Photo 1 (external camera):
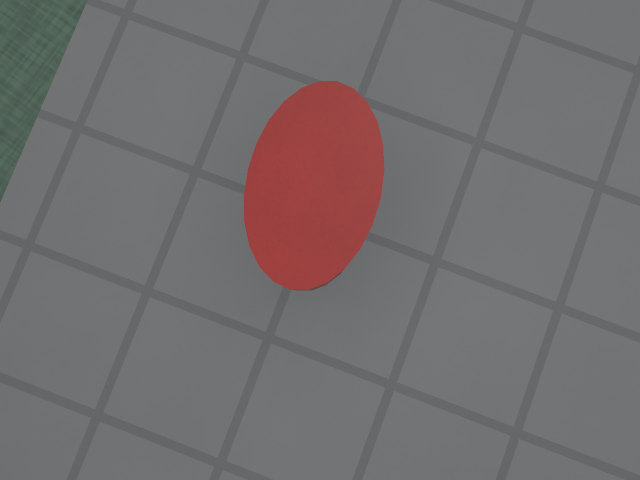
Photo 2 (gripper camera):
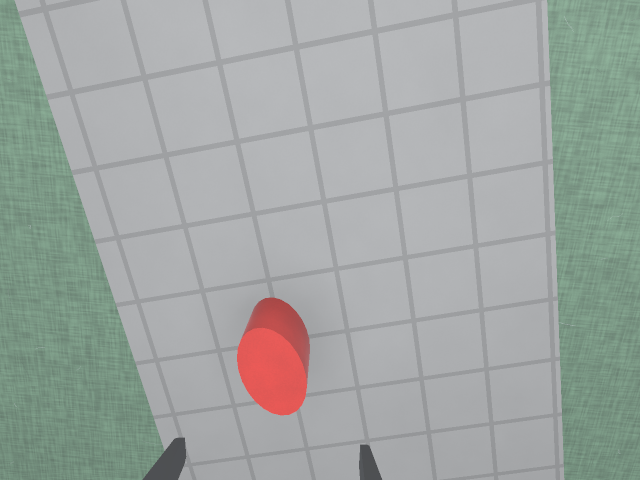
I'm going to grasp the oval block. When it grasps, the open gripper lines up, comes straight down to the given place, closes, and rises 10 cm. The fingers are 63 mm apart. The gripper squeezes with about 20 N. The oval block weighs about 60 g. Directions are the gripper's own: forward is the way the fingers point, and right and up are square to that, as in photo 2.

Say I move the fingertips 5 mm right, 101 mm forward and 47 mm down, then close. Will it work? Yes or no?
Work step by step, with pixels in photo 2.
Open fingertips: (251, 389) and (351, 393)
Their height above the table: 19 mm
Way in: clear.
The fingers overlap it by 22 mm from their tips.
They only catch its edge, so the first finger pushes it aside.
Answer: No

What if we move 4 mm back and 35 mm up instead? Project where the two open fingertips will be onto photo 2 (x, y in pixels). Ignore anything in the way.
(175, 368) and (366, 375)

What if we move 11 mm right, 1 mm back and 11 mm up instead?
(212, 426) and (392, 433)

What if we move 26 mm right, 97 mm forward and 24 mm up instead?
(284, 287) and (395, 290)

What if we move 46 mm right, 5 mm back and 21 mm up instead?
(312, 411) and (500, 418)
